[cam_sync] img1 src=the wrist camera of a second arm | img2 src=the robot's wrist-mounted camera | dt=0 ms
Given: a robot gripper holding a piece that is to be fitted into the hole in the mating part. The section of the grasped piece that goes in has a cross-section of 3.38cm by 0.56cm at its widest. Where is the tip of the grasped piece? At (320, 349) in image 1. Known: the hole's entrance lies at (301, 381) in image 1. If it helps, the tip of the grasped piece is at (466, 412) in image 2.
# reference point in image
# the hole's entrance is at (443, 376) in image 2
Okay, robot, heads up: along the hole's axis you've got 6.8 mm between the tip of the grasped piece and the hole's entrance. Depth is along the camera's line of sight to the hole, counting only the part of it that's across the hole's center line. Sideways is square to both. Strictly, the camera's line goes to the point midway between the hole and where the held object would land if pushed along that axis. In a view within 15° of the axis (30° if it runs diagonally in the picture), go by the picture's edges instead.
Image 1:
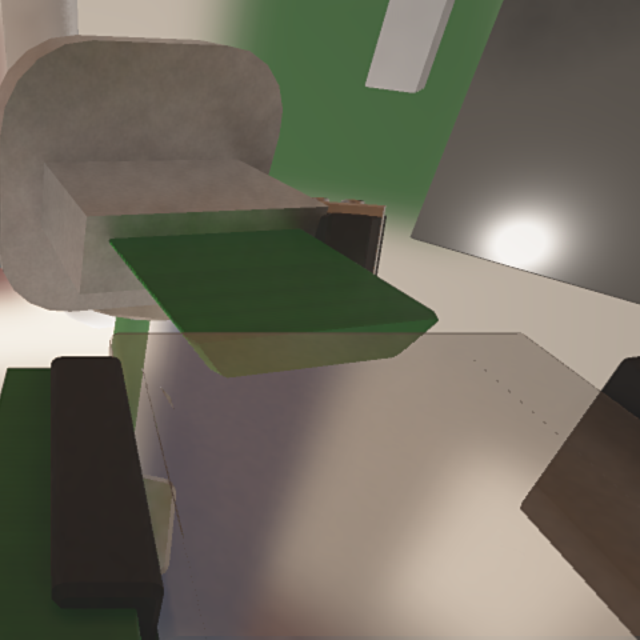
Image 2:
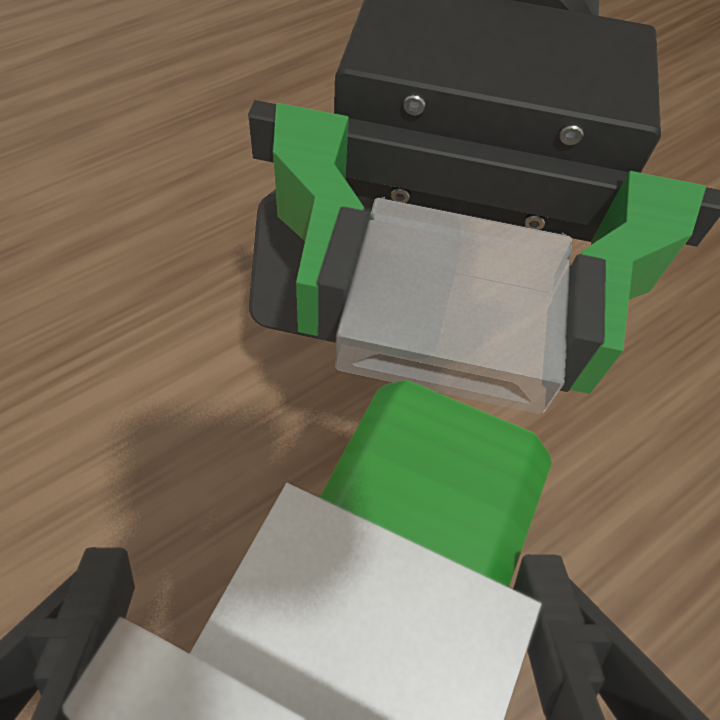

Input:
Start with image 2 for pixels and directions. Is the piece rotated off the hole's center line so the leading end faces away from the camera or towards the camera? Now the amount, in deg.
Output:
Away, 1 deg
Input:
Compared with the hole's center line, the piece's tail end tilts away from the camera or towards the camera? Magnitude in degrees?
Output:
Towards, 1 deg
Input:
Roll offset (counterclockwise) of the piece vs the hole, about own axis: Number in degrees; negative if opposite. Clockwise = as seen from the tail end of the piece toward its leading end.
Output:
3
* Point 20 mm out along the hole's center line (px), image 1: (242, 288)
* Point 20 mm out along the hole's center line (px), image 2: (426, 475)
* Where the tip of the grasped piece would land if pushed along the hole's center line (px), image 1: (348, 386)
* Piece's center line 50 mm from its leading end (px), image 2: (341, 694)
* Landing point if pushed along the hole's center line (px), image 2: (471, 380)
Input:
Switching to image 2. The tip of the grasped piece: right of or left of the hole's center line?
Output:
Right
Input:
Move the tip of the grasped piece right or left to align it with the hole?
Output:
Left
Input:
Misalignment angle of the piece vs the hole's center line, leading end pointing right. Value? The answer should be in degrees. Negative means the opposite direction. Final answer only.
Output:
14
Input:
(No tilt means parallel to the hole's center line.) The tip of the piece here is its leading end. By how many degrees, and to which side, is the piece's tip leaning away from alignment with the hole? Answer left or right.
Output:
14 degrees, right
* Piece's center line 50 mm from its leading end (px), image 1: (151, 201)
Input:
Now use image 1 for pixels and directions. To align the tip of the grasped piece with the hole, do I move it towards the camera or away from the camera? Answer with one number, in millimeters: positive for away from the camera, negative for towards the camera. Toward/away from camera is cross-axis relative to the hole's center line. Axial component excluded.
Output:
-4
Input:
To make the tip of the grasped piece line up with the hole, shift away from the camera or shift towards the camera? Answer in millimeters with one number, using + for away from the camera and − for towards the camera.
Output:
-4
